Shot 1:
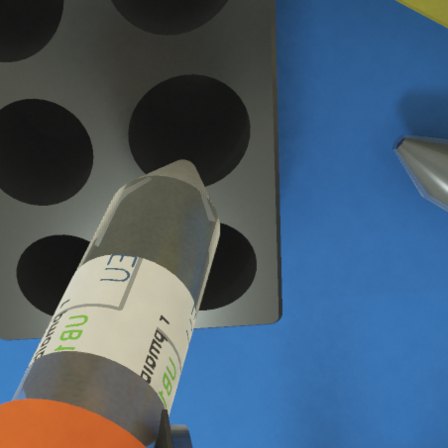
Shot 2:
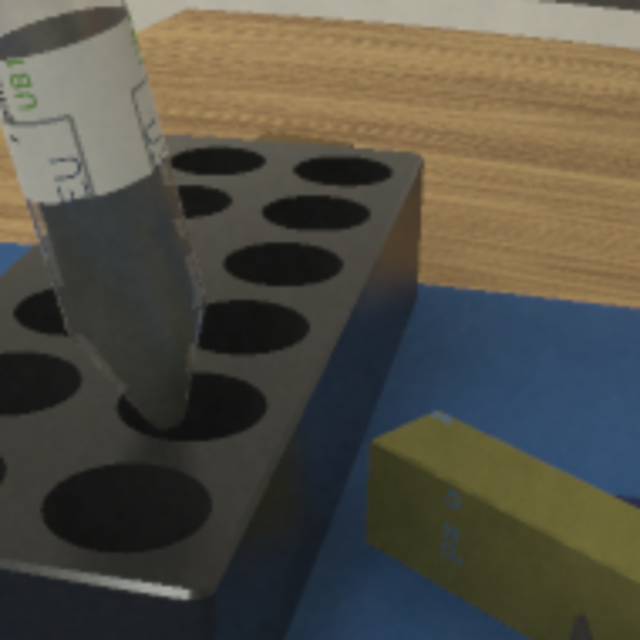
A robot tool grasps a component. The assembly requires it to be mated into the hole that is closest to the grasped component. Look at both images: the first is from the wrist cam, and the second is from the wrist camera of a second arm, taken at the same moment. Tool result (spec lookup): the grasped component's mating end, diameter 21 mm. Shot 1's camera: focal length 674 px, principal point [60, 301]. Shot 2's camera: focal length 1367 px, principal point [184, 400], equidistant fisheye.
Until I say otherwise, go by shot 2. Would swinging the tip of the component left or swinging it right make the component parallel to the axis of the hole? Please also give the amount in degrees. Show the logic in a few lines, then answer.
Tip at [168, 419]
50 mm back along its center line: [78, 116]
If it were straight, that would be at [158, 101]
The difference has a component of 80.0 px left
At about 7.22 px/mm, that's 80.0 / 7.22 = 11.1 mm
Its tail end leans asin(11.1 / 50) = 13° that way, so its tip points right
So: Left, 13°
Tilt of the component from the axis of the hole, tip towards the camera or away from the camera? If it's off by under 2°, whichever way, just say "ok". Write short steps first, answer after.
If it were straight, the component would be seen about 62° from end-on
It's seen about 61° from end-on
Its tail end leans 62 - 61 = 1° towards the camera, so its tip points away from the camera
So: ok
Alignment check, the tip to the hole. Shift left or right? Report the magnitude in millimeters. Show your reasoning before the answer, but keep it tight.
Tip at [168, 419], hole at [191, 405]
Gap along the axis ≈ 0.9 mm
Pushed straight in, it lands at [168, 424]
Its miss has a component of 24.0 px left
Scale that way ≈ 6.43 px/mm
Offset = 24.0 / 6.43 = 3.7 mm
So: Right, 3.7 mm
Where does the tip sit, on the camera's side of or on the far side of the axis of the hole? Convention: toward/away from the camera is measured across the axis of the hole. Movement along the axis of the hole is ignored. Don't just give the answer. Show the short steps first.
Shot 2: tip at [168, 419], hole at [191, 405]
Shot 1: tip at [183, 171], hole at [188, 134]
Let g be the gap along the axis, d the offset away from shot 2's camera, and s the offset to the right in shot 2
s ≈ -3.7 mm
In shot 2 it looks -2.2 mm out along the axis: 0.89 g + 0.46 d = -2.2
In shot 1 it looks 7.1 mm out along the axis: 0.37 g - 0.85 d - 0.38 s = 7.1
Solving: g = 0.8 mm, d = -6.3 mm
So: Camera's side
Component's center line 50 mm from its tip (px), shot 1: [116, 342]
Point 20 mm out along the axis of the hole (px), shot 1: [187, 178]
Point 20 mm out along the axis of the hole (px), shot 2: [189, 287]
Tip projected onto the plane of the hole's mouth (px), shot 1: [183, 169]
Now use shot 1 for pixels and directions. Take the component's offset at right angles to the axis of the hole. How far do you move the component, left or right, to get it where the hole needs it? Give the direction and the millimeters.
0.7 mm right
